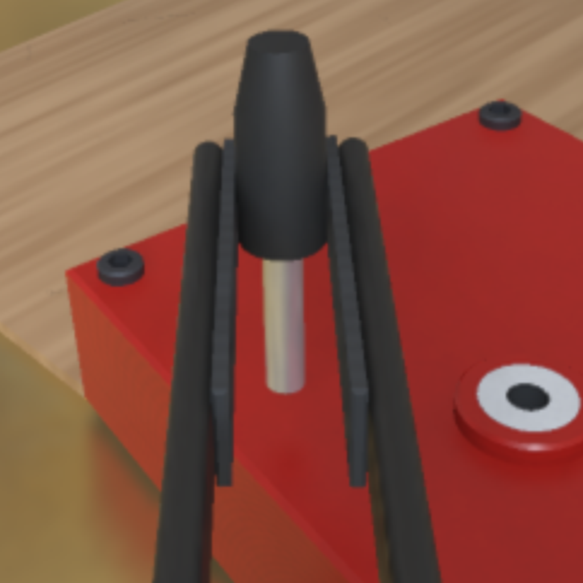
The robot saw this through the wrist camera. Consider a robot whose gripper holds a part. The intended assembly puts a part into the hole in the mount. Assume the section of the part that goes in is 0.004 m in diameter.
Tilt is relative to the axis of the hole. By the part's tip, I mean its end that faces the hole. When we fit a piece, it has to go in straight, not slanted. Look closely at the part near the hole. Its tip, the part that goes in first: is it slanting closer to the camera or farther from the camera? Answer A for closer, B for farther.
A

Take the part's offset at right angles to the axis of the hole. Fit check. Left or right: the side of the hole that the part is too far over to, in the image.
Left

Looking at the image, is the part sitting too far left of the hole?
Yes
